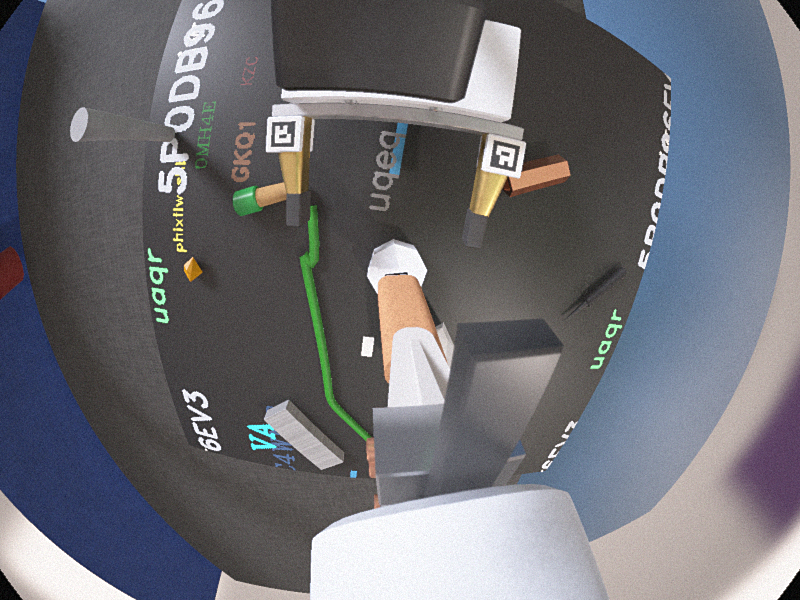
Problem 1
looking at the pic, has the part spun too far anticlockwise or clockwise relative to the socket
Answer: clockwise
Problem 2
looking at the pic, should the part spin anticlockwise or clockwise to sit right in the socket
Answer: anticlockwise
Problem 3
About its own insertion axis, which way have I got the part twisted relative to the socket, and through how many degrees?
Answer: Clockwise, through 5 degrees.
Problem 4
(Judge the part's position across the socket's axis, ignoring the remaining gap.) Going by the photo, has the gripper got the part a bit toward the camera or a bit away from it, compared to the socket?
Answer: A bit toward the camera, 2.1 mm.
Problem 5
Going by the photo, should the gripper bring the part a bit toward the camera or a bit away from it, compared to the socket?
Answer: A bit away from the camera, 2.1 mm.
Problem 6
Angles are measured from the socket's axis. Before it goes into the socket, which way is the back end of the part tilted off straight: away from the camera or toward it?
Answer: The back end is tilted 8° away from the camera.
